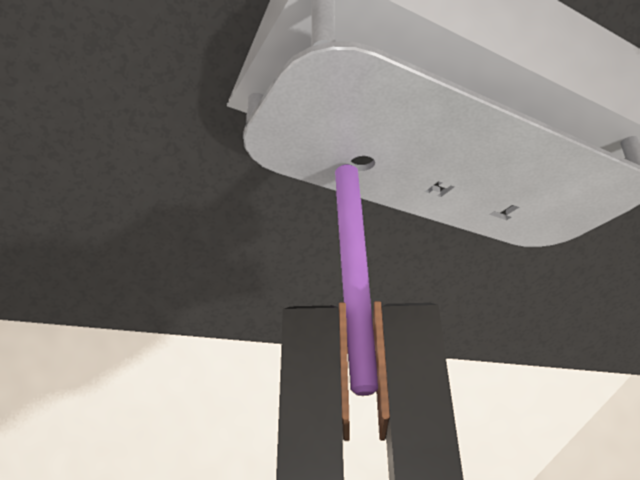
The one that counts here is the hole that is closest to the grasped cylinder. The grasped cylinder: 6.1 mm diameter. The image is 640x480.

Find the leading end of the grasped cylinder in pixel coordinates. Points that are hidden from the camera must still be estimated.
x=346, y=168
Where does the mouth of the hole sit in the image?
x=362, y=163
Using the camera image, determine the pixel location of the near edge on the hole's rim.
x=362, y=155
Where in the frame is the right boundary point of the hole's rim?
x=375, y=162
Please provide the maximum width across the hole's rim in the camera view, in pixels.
26
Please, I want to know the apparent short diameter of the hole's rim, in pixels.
15
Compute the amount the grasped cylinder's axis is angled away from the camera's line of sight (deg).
53
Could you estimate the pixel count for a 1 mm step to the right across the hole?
3.8
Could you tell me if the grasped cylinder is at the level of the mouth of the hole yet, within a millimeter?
Yes
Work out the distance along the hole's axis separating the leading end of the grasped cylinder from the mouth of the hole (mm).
0.2
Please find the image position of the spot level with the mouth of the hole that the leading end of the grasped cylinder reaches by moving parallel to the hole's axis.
x=346, y=168
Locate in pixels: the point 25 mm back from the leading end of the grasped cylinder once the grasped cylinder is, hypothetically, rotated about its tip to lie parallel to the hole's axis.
x=349, y=252
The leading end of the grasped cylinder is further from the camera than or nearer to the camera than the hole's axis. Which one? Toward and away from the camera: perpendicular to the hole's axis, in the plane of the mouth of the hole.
Further
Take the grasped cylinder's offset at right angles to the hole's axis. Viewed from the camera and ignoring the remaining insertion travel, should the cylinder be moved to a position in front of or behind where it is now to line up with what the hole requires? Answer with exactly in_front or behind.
in_front
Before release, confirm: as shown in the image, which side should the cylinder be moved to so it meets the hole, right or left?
Right
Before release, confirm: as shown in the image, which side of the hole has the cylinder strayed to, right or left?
Left
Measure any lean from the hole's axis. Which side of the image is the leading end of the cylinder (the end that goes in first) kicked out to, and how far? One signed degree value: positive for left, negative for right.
2°
